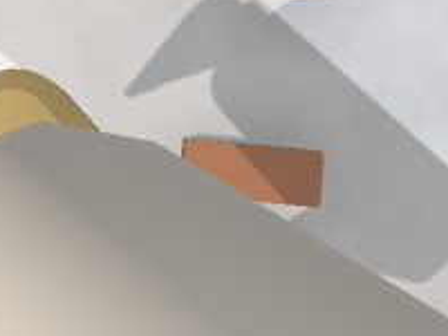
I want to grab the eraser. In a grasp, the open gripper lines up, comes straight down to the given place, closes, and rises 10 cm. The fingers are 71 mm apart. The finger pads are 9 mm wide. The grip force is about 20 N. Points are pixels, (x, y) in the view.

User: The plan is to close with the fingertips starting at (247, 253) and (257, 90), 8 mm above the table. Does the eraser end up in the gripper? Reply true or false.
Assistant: true
